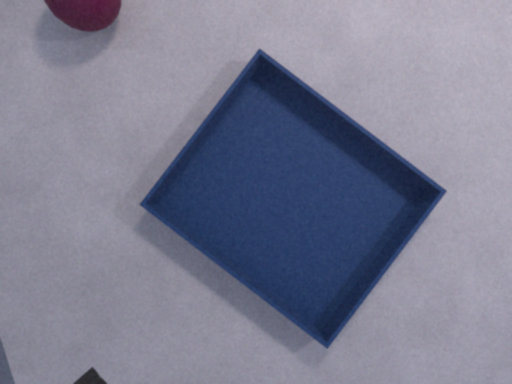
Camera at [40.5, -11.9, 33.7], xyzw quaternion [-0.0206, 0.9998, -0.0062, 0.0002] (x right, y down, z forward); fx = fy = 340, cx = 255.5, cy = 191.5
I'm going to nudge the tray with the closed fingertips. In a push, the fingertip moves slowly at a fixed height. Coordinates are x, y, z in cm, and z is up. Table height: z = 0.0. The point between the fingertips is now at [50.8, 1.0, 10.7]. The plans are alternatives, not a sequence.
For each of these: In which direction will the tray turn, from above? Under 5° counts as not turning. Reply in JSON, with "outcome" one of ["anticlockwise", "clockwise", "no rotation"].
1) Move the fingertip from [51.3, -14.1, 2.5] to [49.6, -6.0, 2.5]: {"outcome": "anticlockwise"}
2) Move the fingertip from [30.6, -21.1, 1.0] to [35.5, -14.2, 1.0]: {"outcome": "no rotation"}
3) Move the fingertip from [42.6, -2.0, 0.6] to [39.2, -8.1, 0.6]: {"outcome": "no rotation"}
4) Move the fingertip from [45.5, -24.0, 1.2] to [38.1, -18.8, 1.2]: {"outcome": "clockwise"}
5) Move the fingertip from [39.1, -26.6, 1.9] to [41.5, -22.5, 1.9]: {"outcome": "anticlockwise"}
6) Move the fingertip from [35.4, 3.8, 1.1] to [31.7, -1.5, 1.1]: {"outcome": "anticlockwise"}
